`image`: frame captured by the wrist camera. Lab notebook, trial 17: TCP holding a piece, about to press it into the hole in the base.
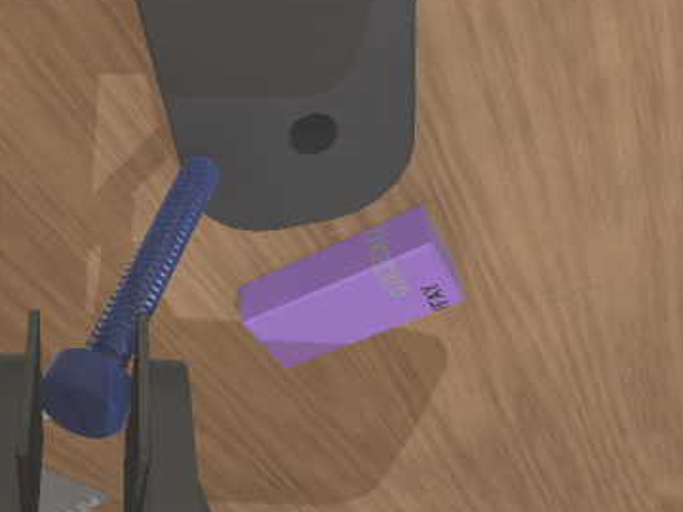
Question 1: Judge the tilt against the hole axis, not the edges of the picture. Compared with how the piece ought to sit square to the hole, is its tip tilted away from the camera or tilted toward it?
Away from the camera
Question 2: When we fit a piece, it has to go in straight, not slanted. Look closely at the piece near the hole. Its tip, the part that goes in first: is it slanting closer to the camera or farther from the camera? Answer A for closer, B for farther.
B
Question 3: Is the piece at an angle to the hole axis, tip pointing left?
no
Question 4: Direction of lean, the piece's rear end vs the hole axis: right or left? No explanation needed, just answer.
left
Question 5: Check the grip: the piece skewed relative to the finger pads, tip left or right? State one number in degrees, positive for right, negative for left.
21.0
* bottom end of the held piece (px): (201, 171)
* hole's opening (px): (313, 134)
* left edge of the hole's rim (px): (287, 139)
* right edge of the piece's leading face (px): (220, 172)
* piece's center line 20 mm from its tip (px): (143, 282)
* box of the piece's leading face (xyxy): [182, 154, 220, 187]
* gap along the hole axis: 3.7 mm
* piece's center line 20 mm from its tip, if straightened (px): (209, 293)
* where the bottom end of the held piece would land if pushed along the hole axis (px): (200, 151)
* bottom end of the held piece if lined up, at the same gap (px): (316, 154)
